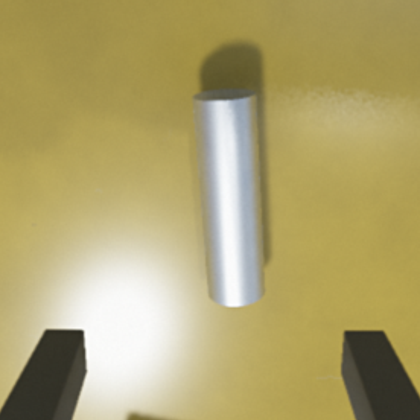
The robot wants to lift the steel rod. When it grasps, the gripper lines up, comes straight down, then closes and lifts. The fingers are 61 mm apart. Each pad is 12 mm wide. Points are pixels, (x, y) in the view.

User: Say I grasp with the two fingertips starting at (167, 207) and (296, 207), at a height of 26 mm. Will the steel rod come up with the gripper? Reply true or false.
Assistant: false
